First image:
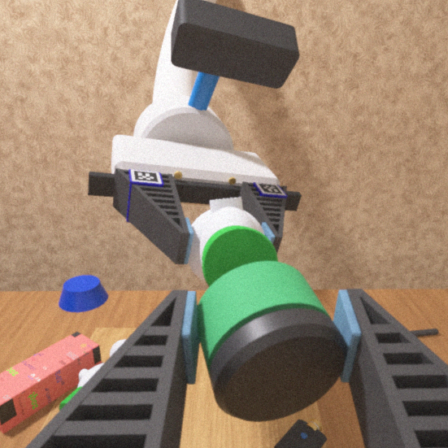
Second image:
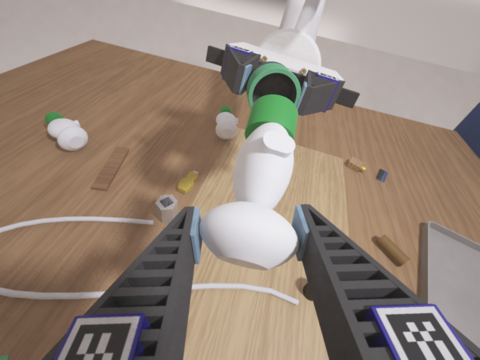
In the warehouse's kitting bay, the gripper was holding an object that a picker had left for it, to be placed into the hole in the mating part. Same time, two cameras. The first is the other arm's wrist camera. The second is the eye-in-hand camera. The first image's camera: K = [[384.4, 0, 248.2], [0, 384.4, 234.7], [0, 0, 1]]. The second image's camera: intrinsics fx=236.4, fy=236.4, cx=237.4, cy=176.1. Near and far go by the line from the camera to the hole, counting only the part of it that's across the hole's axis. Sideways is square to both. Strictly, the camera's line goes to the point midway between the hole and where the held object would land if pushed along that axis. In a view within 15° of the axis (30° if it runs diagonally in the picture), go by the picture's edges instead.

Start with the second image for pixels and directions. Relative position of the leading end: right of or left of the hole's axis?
Left

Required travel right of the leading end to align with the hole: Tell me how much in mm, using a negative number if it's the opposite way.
3.9

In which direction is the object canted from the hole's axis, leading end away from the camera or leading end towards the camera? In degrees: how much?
Towards, 18 degrees

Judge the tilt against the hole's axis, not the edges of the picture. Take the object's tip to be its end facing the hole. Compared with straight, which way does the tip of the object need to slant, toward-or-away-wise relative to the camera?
Away from the camera

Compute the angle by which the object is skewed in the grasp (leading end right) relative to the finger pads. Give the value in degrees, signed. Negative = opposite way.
15

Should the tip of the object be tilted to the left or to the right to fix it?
The tip should be tilted to the left.

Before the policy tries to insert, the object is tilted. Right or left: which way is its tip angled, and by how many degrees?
Right, 27 degrees
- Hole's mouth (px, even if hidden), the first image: [253, 308]
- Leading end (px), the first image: [241, 265]
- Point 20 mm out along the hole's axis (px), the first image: [233, 264]
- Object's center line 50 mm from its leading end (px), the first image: [229, 250]
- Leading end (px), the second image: [274, 111]
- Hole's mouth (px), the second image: [274, 96]
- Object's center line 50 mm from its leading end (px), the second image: [256, 195]
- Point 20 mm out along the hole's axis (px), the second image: [280, 107]
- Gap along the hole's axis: 22.0 mm
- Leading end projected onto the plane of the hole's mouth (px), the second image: [268, 99]
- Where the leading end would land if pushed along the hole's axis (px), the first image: [263, 312]
